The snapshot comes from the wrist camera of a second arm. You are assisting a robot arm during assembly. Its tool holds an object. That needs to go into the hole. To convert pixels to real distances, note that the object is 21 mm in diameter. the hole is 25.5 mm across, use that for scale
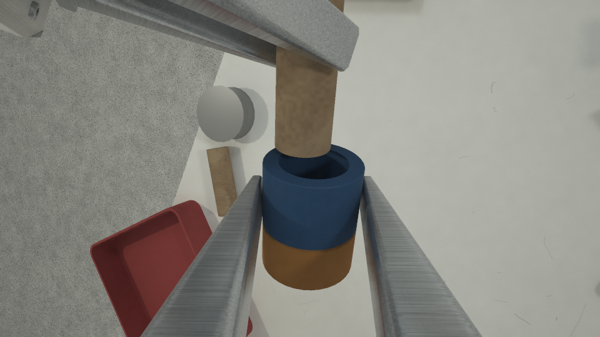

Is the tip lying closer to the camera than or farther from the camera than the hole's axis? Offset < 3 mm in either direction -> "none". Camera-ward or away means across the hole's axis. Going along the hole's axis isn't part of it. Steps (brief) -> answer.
Tip at [302, 145], hole at [313, 161]
Gap along the axis ≈ 2.2 mm
Pushed straight in, it lands at [302, 150]
Its miss has a component of 10.4 px farther from the camera
Scale that way ≈ 1.19 px/mm
Offset = 10.4 / 1.19 = 8.7 mm
Answer: farther
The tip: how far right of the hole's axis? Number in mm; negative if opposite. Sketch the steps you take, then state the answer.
Tip at [302, 145], hole at [313, 161]
Gap along the axis ≈ 2.2 mm
Pushed straight in, it lands at [302, 150]
Its miss has a component of 12.1 px left
Scale that way ≈ 2.72 px/mm
Offset = 12.1 / 2.72 = 4.4 mm
Answer: -4.4
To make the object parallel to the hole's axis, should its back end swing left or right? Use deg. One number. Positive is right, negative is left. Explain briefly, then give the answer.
Tip at [302, 145]
20 mm back along its center line: [305, 93]
If it were straight, that would be at [305, 93]
The difference has a component of 0.0 px right
At about 2.85 px/mm, that's 0.0 / 2.85 = 0.0 mm
Its back end leans asin(0.0 / 20) = 0° that way
Answer: 0
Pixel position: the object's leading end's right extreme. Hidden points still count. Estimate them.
[330, 147]
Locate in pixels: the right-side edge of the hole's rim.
[349, 164]
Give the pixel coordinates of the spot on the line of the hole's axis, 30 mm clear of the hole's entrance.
[319, 78]
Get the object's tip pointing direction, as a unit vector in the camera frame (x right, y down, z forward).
[-0.05, 0.88, 0.47]
